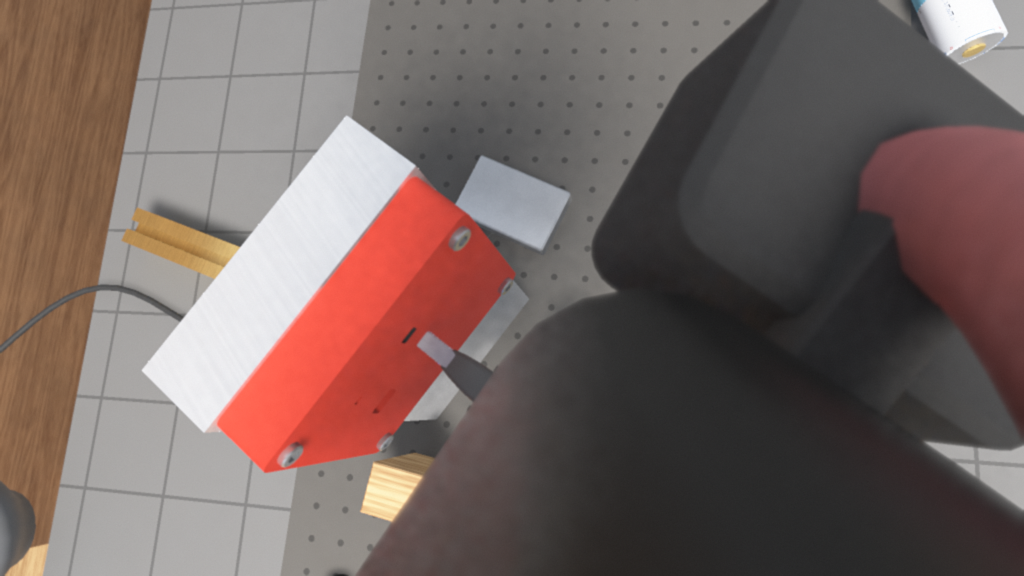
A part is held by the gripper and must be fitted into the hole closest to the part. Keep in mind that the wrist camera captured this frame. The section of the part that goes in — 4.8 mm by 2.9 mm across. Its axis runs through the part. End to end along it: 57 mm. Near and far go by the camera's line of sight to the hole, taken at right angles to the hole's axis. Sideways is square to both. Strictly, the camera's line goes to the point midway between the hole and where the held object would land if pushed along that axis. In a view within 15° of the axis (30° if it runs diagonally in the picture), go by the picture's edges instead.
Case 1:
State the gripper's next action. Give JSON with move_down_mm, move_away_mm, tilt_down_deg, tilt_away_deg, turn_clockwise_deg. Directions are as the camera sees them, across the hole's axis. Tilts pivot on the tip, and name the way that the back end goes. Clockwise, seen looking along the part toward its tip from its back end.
{"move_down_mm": 1.7, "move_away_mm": -2.6, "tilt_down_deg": 0, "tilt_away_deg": 2, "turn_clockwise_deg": 0}

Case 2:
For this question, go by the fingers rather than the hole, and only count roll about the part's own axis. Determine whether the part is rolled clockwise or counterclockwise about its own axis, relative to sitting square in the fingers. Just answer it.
Clockwise

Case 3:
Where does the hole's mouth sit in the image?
x=409, y=335

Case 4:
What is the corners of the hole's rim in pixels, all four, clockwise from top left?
x=413, y=326, x=417, y=328, x=405, y=343, x=400, y=342

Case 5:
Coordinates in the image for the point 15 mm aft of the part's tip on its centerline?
x=468, y=374

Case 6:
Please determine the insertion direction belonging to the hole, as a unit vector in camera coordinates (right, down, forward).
[-0.77, -0.58, 0.25]

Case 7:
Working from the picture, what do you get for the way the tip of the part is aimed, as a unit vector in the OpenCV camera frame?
[-0.77, -0.57, 0.29]

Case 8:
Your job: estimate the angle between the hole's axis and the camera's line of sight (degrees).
70.6 degrees

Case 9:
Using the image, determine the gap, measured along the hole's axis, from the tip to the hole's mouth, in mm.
2.8 mm

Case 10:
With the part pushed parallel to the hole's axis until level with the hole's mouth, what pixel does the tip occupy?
x=416, y=332
